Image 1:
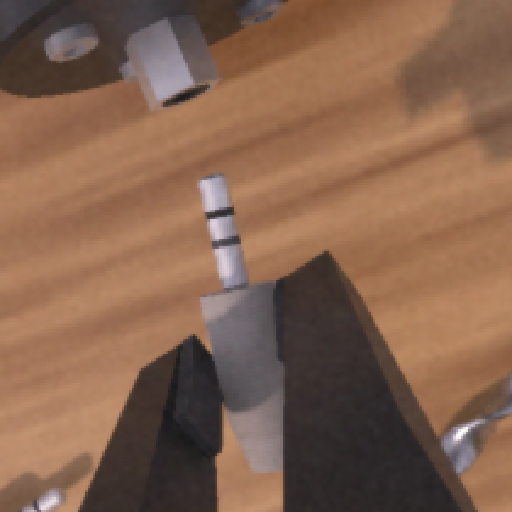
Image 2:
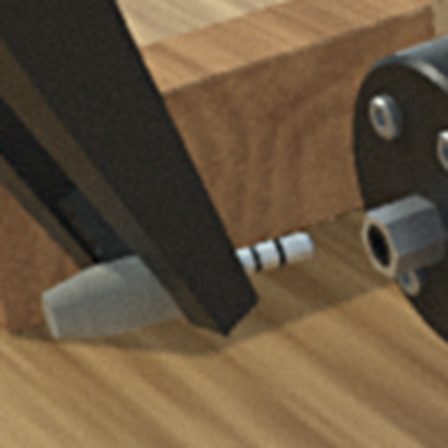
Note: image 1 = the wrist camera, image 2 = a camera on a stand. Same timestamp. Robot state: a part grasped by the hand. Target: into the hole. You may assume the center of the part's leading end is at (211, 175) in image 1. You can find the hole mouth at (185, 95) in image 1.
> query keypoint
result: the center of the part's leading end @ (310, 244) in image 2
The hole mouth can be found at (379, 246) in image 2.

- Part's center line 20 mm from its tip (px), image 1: (247, 336)
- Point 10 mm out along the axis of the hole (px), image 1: (217, 171)
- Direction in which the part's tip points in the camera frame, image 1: [-0.22, -0.97, -0.14]
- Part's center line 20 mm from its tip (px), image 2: (170, 282)
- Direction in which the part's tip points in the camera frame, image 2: [0.86, -0.31, 0.40]
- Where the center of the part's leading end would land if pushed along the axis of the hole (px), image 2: (375, 220)
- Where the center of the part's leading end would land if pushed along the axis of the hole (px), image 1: (177, 92)

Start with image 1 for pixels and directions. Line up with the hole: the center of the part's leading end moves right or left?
Right

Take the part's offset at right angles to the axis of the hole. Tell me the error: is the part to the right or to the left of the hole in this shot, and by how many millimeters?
To the left, 1 millimeter

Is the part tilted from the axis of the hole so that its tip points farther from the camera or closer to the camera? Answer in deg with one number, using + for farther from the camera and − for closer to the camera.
-2

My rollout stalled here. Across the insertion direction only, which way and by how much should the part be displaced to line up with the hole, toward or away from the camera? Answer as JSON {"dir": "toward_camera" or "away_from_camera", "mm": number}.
{"dir": "away_from_camera", "mm": 4}

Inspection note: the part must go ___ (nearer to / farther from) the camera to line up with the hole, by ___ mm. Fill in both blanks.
Farther from, 4 mm

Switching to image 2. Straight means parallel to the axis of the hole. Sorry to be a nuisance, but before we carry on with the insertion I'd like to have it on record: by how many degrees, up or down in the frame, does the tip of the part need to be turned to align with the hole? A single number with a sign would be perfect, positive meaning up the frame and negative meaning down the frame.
+5°

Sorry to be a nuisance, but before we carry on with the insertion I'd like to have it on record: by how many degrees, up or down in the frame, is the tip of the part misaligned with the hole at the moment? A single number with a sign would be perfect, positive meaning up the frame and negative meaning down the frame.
-5°
